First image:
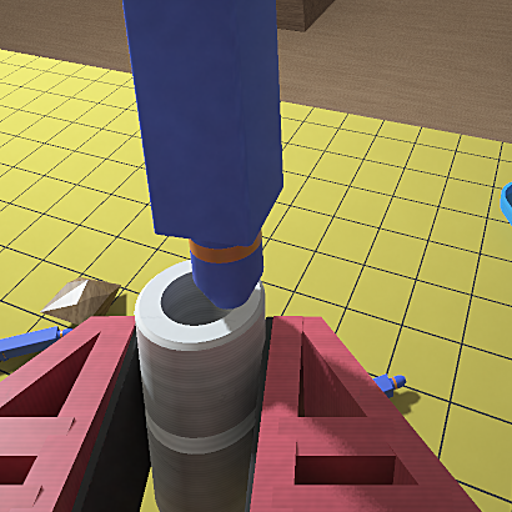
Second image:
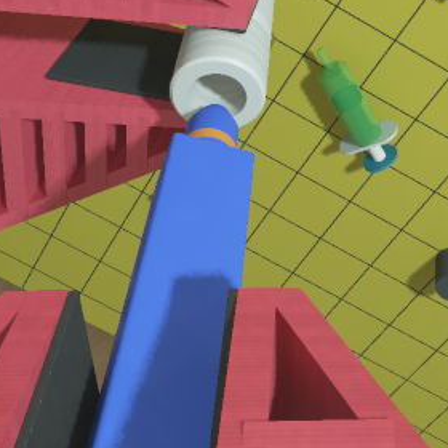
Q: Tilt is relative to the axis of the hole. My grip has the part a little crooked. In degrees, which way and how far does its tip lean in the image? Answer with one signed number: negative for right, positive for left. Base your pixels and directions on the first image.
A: -2°
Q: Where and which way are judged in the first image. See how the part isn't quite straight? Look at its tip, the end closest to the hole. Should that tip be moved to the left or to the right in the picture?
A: Left
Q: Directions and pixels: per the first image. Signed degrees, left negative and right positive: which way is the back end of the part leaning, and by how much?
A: -2°
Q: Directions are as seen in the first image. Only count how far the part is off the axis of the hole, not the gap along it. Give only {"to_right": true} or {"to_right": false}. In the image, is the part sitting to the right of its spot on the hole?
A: {"to_right": true}
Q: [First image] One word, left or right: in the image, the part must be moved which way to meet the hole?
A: left
